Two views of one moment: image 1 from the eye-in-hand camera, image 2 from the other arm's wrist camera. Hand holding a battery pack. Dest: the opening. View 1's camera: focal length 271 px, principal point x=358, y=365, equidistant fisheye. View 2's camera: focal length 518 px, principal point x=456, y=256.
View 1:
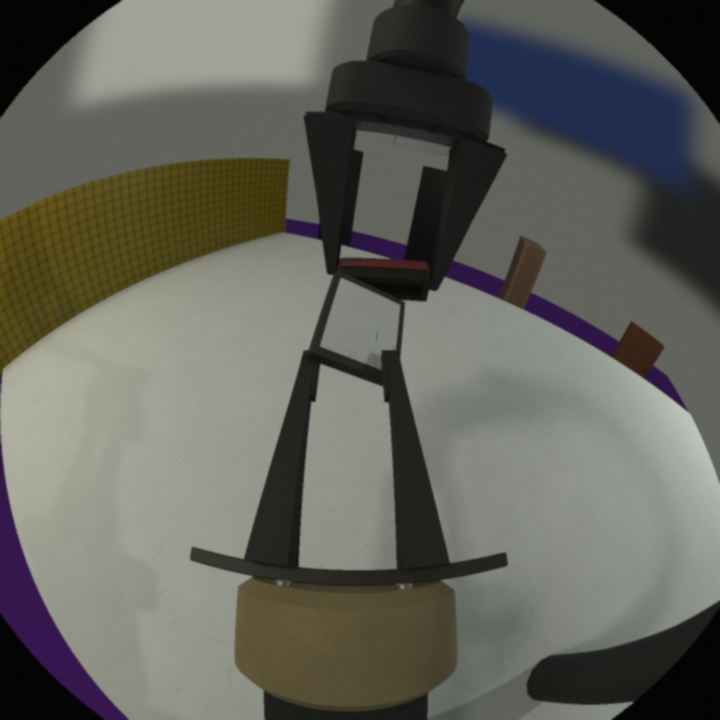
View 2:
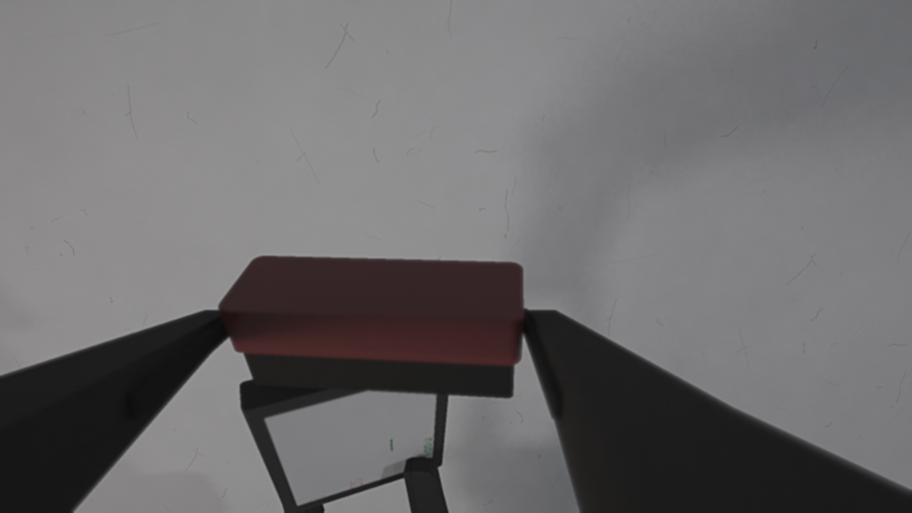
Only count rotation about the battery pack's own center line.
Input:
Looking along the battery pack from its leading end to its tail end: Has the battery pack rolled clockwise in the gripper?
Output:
no
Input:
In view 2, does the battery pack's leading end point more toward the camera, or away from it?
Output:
toward
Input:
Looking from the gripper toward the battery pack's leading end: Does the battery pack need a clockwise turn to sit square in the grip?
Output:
no
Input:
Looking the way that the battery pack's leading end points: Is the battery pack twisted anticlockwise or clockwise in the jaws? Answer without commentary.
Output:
clockwise
